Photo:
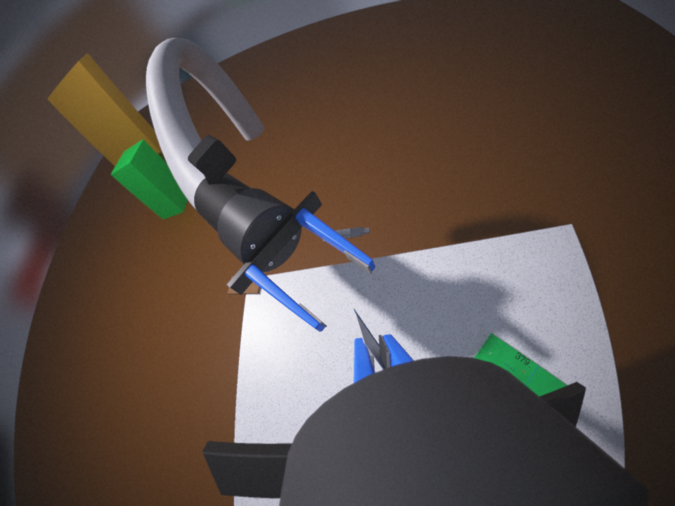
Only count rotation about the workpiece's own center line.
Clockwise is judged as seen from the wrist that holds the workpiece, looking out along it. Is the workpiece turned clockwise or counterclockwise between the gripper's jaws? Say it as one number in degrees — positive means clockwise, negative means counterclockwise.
-27.9
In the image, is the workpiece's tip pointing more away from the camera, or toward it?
away
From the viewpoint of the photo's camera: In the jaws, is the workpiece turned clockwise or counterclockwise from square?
counterclockwise
